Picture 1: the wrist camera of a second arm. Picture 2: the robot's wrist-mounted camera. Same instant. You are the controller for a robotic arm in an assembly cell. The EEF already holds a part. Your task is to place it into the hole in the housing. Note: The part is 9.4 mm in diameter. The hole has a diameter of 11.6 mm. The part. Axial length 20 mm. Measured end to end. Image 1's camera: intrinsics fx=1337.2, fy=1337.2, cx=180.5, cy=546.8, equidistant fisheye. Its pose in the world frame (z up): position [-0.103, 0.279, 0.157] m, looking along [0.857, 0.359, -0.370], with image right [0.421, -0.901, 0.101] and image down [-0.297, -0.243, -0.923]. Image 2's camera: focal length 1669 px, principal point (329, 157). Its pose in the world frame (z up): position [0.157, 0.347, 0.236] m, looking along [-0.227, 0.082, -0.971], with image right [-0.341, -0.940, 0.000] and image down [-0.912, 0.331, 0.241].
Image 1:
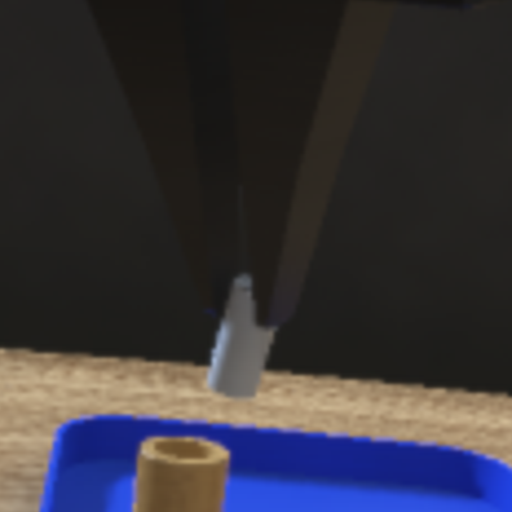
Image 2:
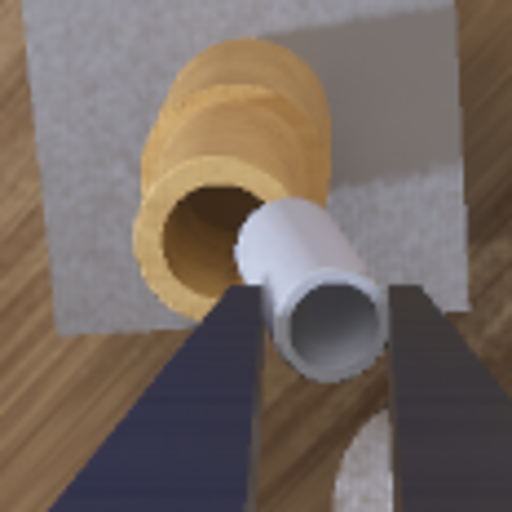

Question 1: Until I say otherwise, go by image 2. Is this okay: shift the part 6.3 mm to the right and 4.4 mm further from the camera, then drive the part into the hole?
Not yet. That move goes the wrong way. Swing the part's back end 11° to the left, pivoting on its leading end. Move the part 6.3 mm to the left and 4.4 mm further from the camera. Then guide it straight in.
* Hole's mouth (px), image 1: (184, 449)
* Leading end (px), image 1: (231, 388)
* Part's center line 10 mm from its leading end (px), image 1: (245, 338)
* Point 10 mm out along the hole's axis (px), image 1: (189, 398)
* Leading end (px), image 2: (288, 249)
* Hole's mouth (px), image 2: (221, 242)
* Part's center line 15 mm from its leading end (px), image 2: (320, 304)
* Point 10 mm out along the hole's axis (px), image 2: (214, 274)
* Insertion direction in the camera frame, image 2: [0.00, -0.24, 0.97]
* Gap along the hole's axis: 13.4 mm
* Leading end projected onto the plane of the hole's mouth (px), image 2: (292, 208)
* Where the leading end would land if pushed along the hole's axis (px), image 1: (223, 457)

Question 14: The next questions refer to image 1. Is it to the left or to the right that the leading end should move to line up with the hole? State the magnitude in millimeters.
7.3 mm left

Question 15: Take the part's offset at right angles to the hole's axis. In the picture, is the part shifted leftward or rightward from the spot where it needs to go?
It's shifted rightward.
